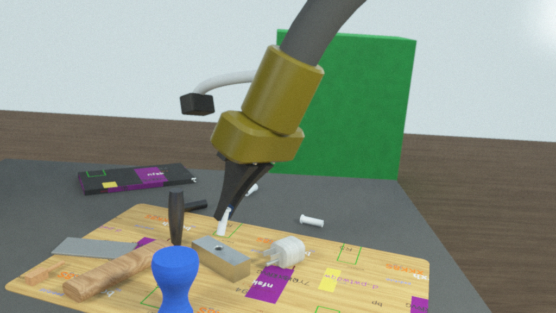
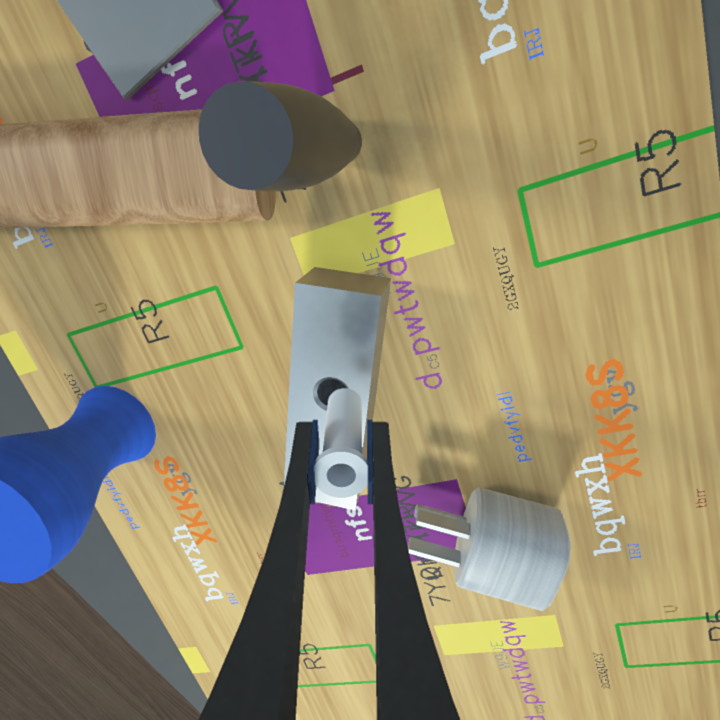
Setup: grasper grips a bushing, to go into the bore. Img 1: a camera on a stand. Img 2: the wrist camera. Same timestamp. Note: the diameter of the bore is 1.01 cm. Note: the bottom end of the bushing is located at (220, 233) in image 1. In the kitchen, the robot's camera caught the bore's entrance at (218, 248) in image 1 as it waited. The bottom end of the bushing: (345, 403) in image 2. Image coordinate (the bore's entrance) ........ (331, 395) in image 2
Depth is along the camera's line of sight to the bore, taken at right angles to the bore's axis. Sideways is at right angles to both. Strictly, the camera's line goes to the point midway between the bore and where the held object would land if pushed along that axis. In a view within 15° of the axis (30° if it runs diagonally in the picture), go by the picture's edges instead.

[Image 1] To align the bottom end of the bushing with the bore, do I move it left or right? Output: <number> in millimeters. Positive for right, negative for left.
-1
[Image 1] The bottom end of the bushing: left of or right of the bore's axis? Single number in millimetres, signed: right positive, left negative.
+1
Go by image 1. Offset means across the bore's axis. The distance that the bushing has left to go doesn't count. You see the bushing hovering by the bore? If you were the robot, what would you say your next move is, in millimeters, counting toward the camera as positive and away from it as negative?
+9 mm
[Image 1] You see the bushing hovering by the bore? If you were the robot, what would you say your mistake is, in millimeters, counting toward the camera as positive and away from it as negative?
-9 mm
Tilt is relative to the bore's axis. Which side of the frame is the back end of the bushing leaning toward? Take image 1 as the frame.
Right
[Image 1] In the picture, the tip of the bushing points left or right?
left
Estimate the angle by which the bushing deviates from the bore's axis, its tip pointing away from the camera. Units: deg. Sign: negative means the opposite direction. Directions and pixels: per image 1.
-6
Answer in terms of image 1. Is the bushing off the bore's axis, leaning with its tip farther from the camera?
no
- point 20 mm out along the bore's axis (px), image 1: (219, 232)
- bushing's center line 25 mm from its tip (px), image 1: (224, 214)
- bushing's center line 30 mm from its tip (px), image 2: (341, 469)
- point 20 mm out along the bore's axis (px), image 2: (314, 426)
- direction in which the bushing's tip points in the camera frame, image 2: [0.00, -0.43, 0.90]
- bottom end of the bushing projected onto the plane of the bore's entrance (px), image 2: (354, 382)
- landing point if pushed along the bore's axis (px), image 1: (220, 244)
